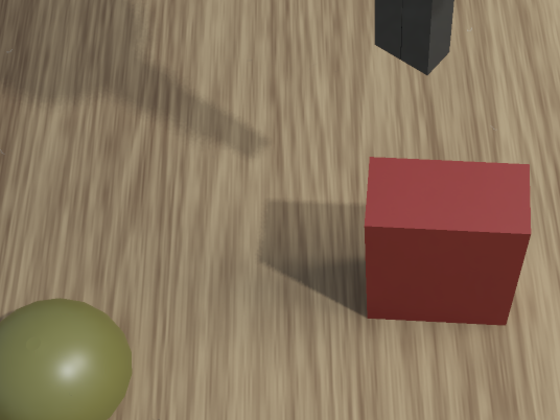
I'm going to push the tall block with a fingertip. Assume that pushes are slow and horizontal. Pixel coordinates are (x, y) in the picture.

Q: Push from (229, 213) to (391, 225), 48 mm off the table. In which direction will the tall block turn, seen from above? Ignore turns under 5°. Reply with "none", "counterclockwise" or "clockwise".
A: none
